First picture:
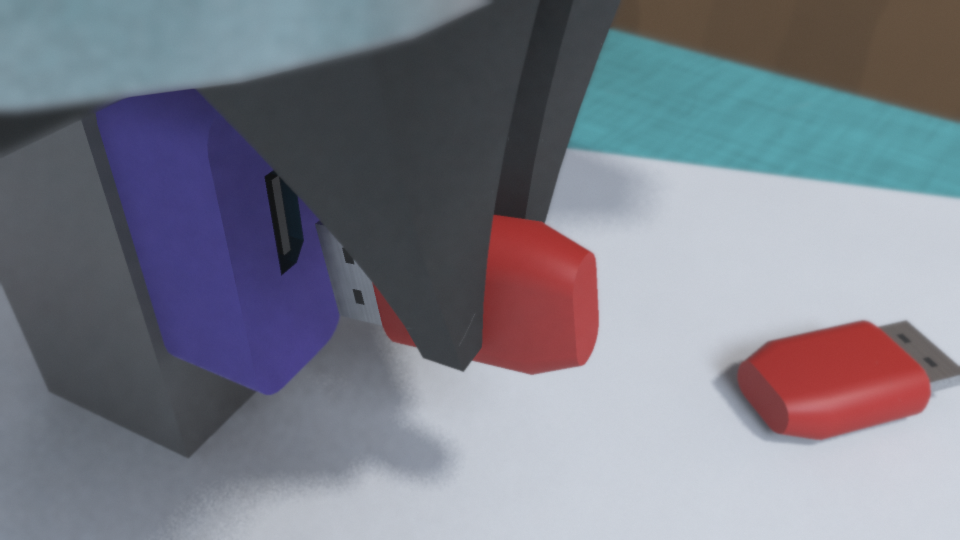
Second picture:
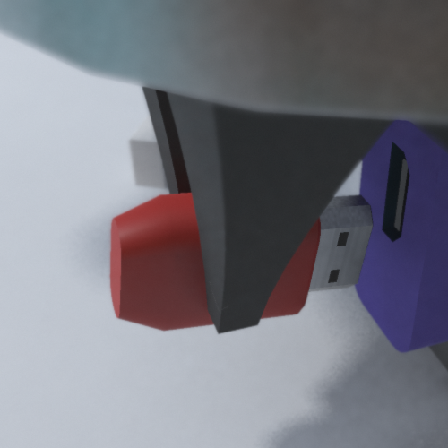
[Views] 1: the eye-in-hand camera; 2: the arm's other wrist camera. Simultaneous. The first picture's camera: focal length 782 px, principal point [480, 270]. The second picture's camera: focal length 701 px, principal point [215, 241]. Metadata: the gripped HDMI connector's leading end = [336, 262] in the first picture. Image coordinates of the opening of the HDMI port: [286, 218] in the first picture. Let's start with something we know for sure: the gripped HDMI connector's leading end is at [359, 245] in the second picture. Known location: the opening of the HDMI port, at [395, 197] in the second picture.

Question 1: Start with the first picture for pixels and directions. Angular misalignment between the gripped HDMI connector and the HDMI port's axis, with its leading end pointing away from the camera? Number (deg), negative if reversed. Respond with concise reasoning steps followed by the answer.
If it were straight, the gripped HDMI connector would be seen about 59° from end-on
It's seen about 54° from end-on
Its rear end leans 59 - 54 = 5° nearer to the camera, so its leading end points further from the camera
Final answer: 5
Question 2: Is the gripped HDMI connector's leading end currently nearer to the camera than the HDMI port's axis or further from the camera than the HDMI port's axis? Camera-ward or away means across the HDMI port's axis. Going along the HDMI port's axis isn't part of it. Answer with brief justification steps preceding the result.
The first picture: leading end at [336, 262], HDMI port at [286, 218]
The second picture: leading end at [359, 245], HDMI port at [395, 197]
Let g be the gap along the axis, d the offset away from the first picture's camera, and s the offset downward in the first picture
s ≈ 3.3 mm
In the first picture it looks 7.6 mm out along the axis: 0.82 g + 0.57 d - 0.01 s = 7.6
In the second picture it looks 5.6 mm across the axis (down is positive): 0.98 d + 0.19 s = 5.6
Solving: g = 5.8 mm, d = 5.1 mm
Final answer: further
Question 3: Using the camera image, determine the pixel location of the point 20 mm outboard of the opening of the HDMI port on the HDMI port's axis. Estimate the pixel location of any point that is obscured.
[424, 262]
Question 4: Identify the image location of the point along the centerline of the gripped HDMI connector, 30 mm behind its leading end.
[551, 303]
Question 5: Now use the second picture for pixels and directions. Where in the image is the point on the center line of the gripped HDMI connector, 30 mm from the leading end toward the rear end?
[148, 265]
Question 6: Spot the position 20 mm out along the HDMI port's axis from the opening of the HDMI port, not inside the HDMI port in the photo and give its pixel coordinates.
[259, 226]
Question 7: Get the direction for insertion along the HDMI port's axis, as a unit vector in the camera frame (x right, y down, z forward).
[0.96, -0.21, 0.21]
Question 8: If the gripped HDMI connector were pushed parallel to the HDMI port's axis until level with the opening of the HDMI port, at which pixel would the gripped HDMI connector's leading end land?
[396, 237]
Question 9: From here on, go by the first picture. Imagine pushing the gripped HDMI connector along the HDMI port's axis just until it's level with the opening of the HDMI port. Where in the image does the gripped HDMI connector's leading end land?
[299, 249]
